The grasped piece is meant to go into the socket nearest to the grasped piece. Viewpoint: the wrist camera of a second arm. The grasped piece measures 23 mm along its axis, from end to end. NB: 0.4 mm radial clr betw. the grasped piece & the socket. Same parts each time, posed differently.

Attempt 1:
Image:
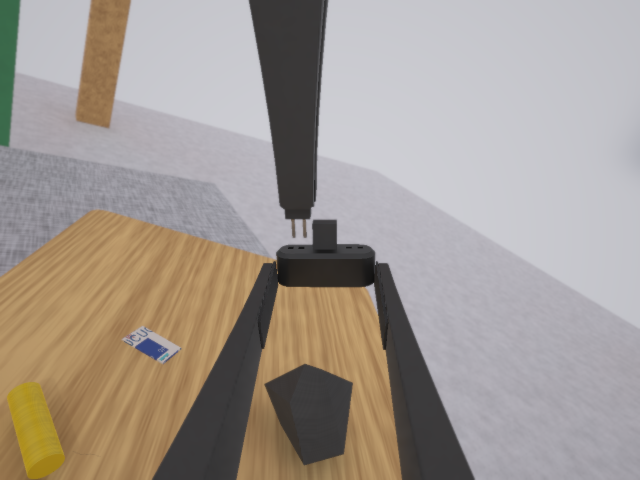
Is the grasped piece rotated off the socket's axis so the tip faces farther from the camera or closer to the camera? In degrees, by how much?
6° farther
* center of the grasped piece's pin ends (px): (299, 237)
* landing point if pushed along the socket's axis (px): (300, 247)
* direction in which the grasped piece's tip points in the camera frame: [0.02, 0.89, 0.46]

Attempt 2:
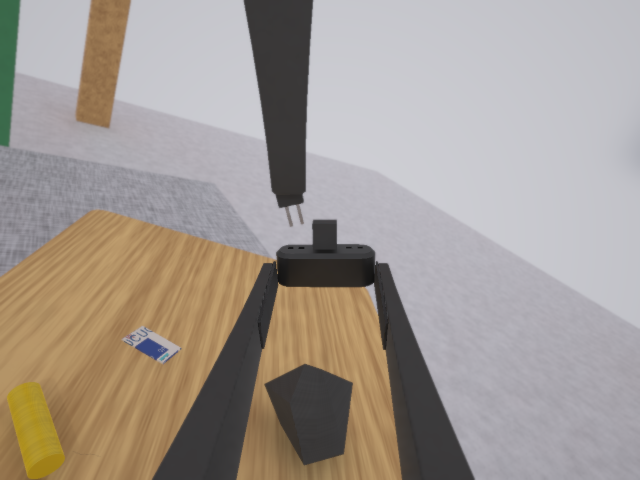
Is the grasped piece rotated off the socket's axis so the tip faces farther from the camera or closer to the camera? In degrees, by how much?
1° farther
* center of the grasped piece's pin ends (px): (297, 224)
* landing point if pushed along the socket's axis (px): (298, 248)
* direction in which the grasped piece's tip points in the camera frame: [0.21, 0.90, 0.38]

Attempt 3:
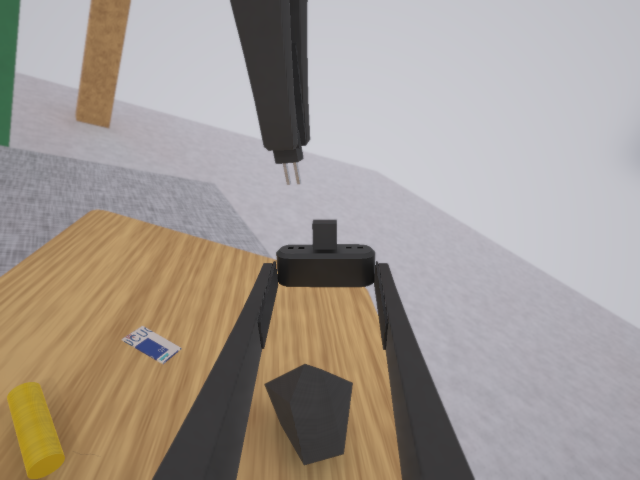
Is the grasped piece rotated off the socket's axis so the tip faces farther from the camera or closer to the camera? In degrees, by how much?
1° farther
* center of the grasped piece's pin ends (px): (294, 184)
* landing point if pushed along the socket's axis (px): (296, 244)
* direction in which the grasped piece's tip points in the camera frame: [0.16, 0.91, 0.38]

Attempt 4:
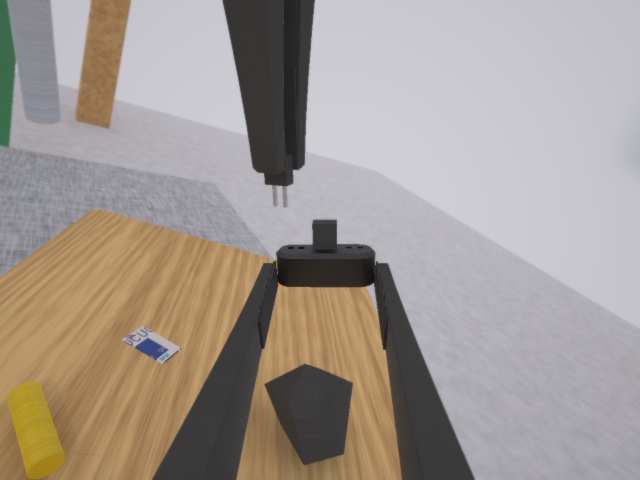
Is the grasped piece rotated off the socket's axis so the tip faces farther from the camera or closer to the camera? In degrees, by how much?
0°
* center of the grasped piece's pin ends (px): (280, 206)
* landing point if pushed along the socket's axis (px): (282, 246)
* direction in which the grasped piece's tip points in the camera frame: [0.01, 0.93, 0.36]

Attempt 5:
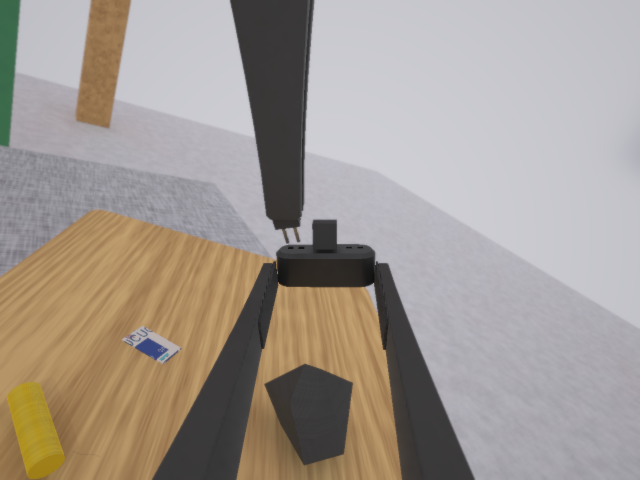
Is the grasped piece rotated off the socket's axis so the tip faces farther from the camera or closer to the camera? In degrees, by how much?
18° farther
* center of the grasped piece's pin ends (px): (293, 241)
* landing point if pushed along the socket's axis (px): (293, 248)
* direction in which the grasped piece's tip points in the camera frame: [0.17, 0.76, 0.63]
